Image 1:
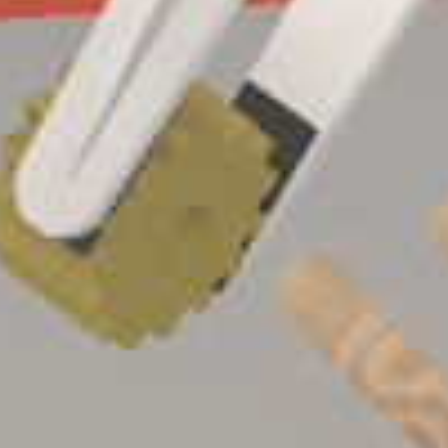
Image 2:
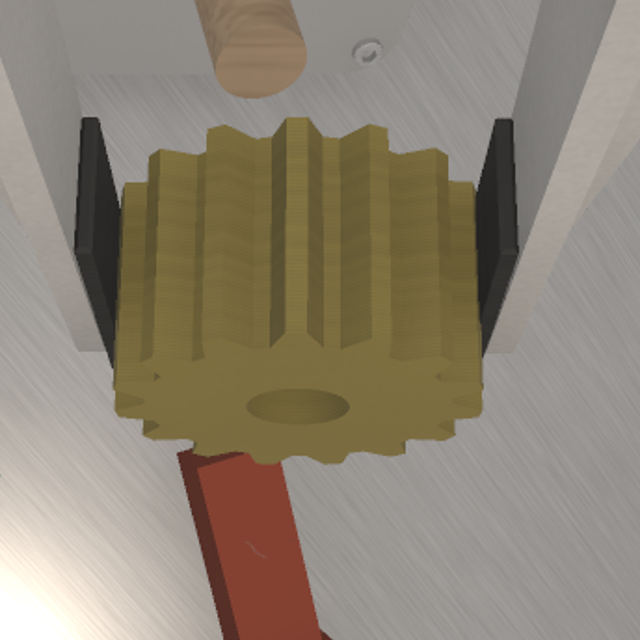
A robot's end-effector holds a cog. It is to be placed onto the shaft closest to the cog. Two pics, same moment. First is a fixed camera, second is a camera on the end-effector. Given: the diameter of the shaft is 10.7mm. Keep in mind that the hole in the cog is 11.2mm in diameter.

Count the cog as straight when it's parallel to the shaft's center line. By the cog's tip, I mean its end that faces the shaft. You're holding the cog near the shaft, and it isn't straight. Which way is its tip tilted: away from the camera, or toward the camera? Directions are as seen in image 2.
toward
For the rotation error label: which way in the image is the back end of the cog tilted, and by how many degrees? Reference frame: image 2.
Left, 15°
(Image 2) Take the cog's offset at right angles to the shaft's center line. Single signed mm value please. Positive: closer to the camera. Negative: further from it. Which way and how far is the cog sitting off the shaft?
-8
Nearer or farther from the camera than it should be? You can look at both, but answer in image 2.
farther
